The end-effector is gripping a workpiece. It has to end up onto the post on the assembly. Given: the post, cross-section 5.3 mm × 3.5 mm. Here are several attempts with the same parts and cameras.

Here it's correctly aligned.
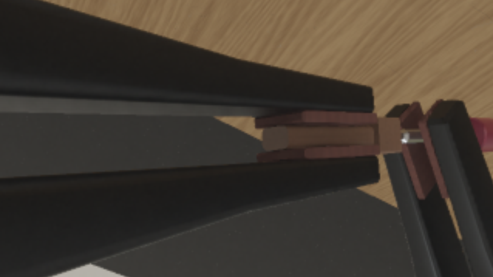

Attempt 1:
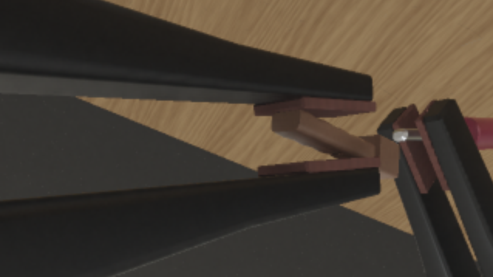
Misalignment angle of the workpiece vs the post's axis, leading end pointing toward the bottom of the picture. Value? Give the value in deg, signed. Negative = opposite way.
15

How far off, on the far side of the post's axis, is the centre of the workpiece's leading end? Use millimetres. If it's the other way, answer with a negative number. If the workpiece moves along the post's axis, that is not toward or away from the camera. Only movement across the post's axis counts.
-7.6

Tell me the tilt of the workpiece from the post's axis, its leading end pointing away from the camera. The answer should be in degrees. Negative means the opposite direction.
5

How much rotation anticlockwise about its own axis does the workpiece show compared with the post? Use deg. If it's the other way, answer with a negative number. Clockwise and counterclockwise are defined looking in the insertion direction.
-5

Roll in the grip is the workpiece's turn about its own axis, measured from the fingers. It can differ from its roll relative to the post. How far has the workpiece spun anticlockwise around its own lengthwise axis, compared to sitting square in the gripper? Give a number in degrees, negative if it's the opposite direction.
-1

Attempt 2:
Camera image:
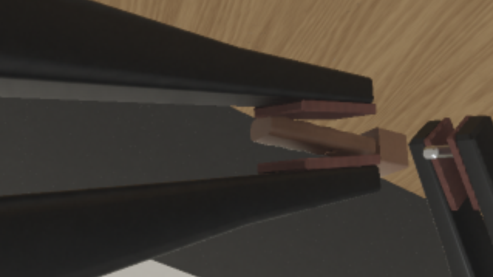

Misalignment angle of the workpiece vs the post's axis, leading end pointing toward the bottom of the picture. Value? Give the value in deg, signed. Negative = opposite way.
12

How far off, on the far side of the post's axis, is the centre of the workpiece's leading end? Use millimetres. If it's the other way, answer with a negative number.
-2.7

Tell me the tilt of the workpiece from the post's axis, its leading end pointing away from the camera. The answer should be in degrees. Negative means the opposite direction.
-6

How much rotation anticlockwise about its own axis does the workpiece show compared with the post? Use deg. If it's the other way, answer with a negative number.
9

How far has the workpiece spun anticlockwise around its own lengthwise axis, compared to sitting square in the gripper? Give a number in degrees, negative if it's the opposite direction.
11

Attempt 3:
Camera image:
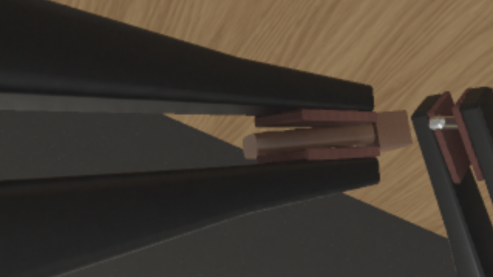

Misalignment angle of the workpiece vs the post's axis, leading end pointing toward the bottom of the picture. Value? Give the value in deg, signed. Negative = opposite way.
-5

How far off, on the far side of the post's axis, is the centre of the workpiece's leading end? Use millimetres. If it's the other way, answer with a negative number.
-1.2

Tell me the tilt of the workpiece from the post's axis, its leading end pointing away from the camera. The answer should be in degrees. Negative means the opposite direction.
-20

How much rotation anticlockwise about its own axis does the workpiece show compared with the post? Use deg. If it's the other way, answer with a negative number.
2

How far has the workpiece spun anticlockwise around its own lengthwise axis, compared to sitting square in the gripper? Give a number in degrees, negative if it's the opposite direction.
6

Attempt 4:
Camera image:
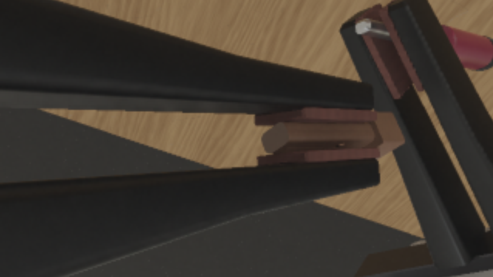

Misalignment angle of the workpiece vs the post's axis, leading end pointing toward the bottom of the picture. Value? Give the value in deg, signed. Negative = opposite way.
0

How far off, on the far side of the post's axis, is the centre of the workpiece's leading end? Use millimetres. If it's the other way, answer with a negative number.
-11.1

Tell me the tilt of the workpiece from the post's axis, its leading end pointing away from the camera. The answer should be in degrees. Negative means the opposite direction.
0

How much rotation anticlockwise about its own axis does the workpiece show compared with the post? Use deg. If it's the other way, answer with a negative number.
12

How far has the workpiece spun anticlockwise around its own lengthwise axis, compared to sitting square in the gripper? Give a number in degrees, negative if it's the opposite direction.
22

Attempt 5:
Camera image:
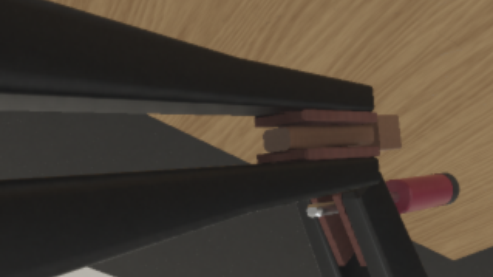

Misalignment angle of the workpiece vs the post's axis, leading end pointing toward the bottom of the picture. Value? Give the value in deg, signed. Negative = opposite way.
-2

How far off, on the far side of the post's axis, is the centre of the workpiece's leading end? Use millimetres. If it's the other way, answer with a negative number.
-25.1

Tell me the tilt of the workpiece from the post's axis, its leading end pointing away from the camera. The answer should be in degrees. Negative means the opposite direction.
1

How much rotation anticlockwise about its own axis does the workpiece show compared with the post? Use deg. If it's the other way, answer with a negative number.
1

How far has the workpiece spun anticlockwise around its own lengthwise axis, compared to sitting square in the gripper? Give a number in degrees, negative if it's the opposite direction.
1

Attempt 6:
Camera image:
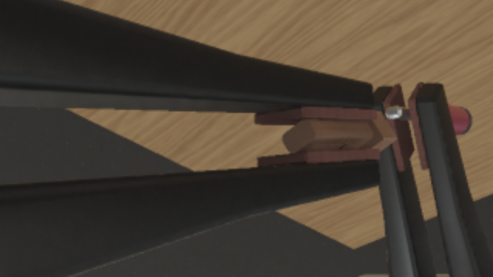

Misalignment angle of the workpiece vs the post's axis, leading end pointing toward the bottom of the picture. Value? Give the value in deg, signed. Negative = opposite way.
-1

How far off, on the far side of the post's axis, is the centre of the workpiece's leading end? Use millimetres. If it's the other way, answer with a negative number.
-5.6

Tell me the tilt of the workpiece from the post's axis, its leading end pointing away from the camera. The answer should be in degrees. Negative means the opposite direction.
0

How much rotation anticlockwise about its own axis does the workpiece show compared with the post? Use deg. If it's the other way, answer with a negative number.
29

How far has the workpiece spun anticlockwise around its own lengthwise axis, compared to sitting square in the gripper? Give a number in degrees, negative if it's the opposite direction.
29

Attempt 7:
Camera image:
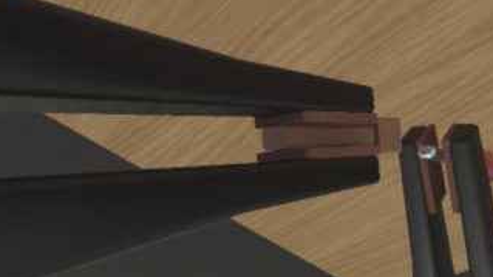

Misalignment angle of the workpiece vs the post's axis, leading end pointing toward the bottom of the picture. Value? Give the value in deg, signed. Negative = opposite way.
-9

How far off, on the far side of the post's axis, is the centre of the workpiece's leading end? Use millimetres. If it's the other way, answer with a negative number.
2.2

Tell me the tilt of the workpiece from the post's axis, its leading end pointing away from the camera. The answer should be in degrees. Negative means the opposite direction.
-9

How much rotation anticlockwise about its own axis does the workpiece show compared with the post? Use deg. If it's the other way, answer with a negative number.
0

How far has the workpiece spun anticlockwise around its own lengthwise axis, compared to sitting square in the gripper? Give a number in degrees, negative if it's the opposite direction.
0
